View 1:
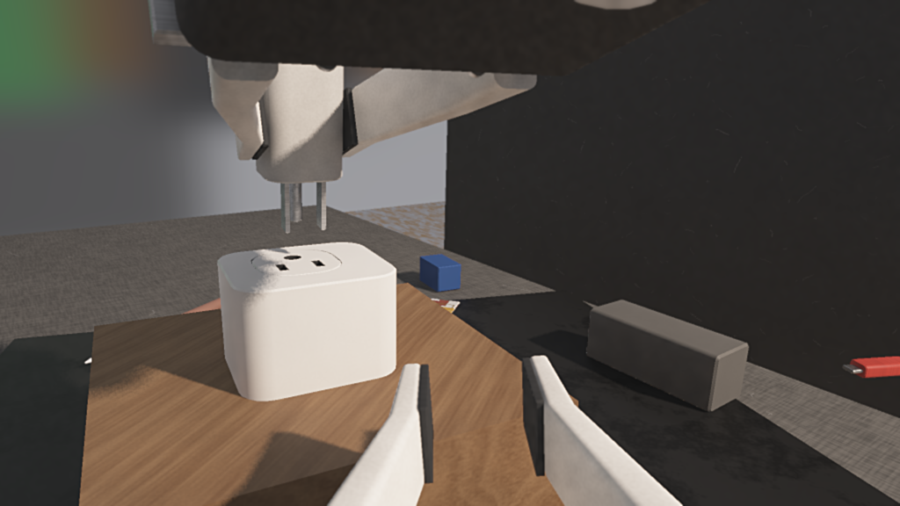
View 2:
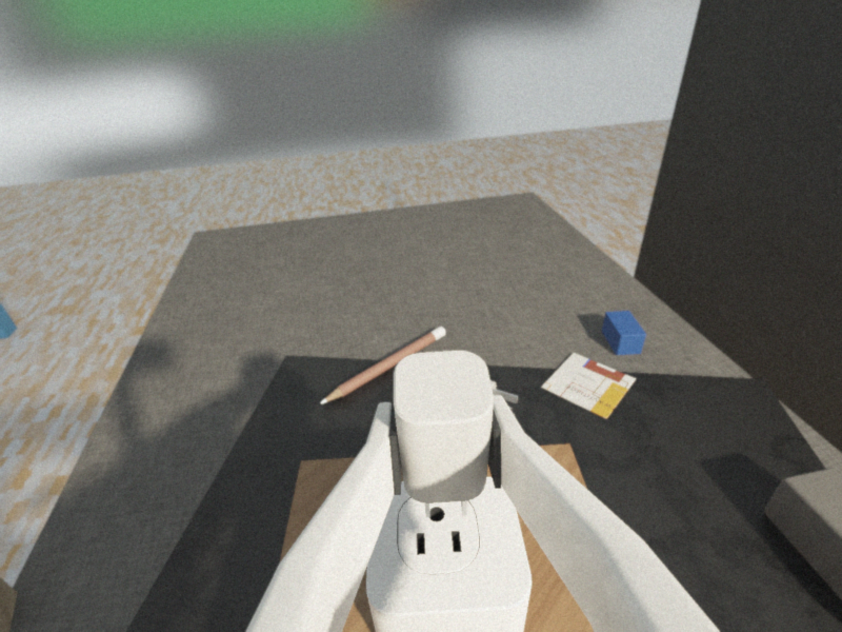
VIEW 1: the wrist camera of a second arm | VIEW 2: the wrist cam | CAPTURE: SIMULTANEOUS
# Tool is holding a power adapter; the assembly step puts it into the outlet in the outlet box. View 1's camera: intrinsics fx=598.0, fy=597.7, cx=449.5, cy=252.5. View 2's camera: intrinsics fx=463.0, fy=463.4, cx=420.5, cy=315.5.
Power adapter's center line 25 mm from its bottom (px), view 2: (443, 455)
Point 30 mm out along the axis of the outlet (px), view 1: (293, 178)
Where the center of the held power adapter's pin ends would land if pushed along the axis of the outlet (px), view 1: (301, 256)
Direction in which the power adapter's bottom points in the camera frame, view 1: [-0.07, 0.94, 0.34]
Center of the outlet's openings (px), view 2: (437, 528)

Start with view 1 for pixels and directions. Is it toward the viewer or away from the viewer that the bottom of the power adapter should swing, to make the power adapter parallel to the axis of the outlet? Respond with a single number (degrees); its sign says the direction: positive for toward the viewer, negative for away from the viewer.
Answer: 5.2

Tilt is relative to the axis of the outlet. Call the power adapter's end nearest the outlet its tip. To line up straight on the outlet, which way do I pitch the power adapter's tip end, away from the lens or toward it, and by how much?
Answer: Toward the lens, 5.2°
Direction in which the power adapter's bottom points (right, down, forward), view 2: [0.04, 0.77, 0.64]
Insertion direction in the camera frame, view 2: [0.05, 0.82, 0.57]
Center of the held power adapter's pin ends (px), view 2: (444, 494)
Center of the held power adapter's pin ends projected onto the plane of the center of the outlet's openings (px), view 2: (444, 514)

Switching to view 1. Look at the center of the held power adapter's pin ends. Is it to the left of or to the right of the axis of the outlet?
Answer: Right

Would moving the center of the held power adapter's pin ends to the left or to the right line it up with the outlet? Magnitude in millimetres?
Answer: 1.7 mm left
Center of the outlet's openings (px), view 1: (296, 261)
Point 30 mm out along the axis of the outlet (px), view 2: (435, 477)
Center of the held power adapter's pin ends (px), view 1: (299, 224)
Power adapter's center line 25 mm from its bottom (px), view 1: (298, 156)

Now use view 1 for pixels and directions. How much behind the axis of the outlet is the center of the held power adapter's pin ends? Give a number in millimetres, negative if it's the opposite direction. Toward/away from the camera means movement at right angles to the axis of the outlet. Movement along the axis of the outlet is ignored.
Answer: 6.3

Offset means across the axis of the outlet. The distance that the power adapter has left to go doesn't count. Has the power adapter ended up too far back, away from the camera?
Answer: Yes

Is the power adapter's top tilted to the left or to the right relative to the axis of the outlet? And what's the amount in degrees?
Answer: 1.3 degrees right
